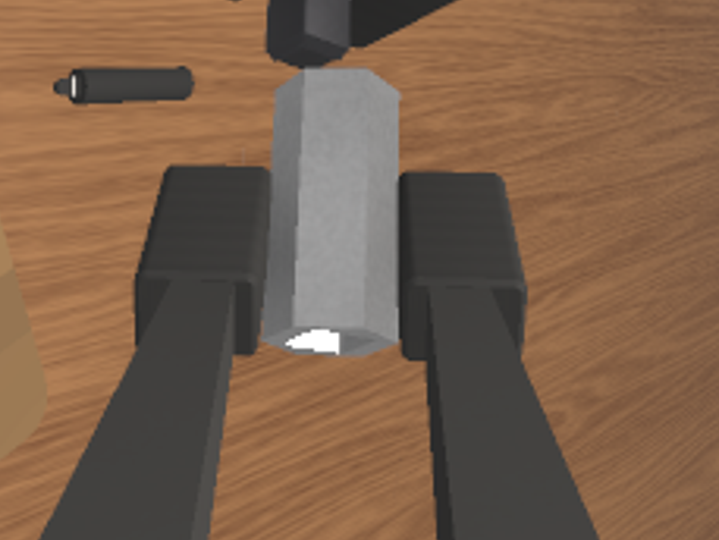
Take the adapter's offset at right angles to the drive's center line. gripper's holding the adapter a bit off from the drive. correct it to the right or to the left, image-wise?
to the left
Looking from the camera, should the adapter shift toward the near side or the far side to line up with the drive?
Near side
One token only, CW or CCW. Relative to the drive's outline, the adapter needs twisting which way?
CW
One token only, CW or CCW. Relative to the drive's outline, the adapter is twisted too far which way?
CCW
